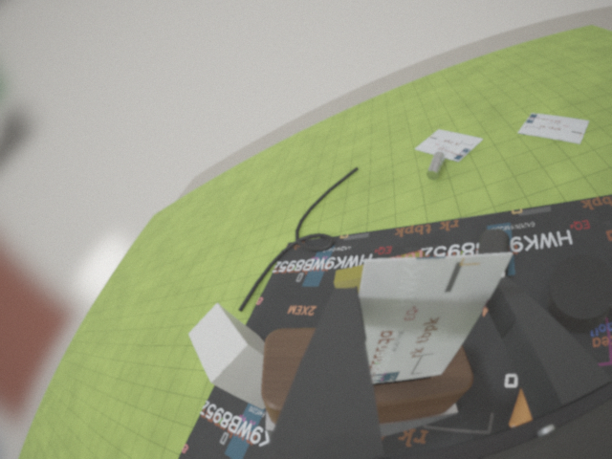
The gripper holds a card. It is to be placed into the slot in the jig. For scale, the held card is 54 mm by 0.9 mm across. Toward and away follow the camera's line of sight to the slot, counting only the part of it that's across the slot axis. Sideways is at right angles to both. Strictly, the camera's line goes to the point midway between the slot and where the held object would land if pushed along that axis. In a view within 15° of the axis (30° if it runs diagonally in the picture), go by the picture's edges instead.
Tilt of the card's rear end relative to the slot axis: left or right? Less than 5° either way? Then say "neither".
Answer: neither
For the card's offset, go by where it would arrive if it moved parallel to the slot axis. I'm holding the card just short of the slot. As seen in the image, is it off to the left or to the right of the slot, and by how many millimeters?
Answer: To the right, 5.0 mm
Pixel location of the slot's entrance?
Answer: x=382, y=382
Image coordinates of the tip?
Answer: x=393, y=380
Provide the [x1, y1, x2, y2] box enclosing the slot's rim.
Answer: [329, 374, 431, 388]
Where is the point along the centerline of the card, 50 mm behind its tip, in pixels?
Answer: x=420, y=325
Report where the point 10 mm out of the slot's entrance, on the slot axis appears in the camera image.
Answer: x=386, y=374
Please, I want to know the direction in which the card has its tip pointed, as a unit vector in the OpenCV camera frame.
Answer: [0.00, 0.81, 0.59]
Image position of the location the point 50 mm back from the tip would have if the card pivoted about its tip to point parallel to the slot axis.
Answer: x=420, y=325
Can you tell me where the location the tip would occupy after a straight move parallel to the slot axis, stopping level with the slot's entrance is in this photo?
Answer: x=392, y=382
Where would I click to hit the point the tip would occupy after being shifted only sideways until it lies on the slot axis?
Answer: x=383, y=380
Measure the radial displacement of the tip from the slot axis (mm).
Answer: 5.6 mm
